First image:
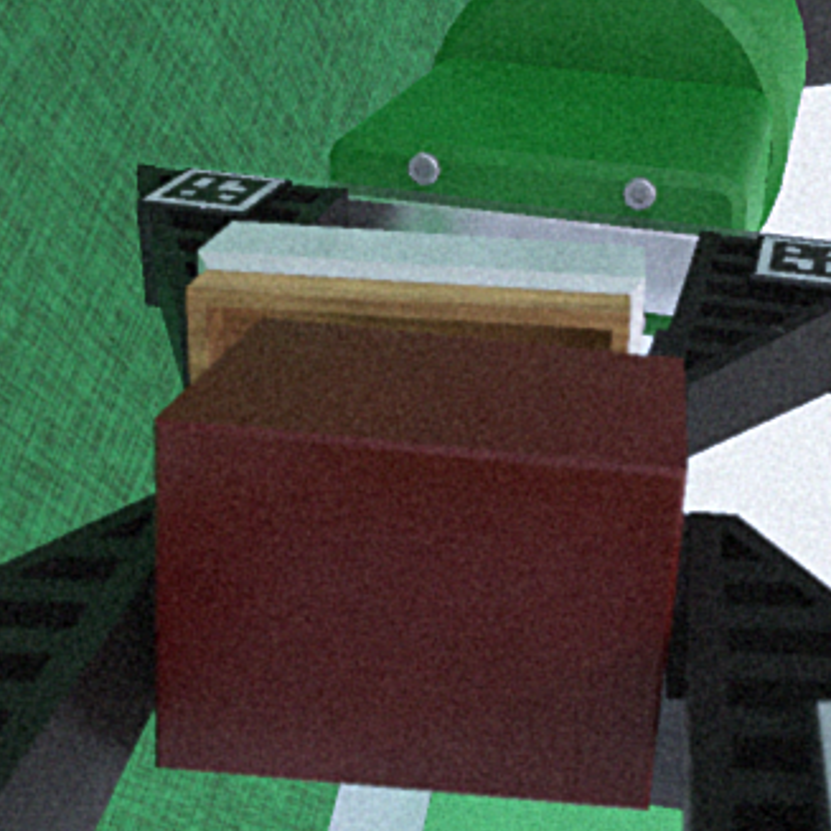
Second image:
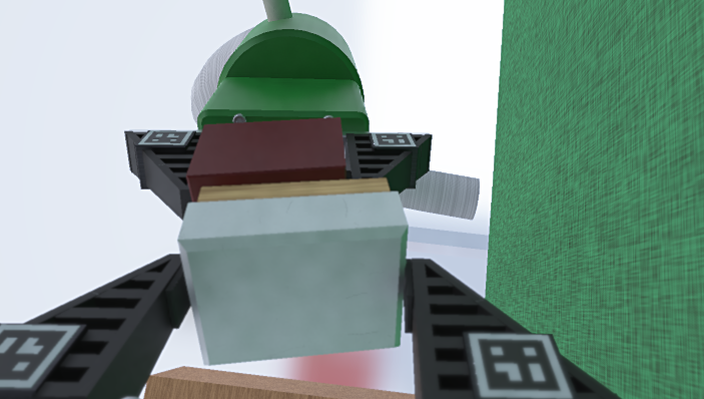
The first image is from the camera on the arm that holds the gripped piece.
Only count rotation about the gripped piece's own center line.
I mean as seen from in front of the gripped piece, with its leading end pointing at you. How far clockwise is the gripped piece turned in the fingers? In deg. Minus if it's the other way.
-4
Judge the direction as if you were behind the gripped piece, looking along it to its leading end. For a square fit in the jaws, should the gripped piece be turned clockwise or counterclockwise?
counterclockwise
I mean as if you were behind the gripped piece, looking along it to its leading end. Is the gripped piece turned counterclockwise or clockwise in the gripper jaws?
clockwise
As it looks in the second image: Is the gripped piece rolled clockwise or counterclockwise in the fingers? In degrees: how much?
4° counterclockwise
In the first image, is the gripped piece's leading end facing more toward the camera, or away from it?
away
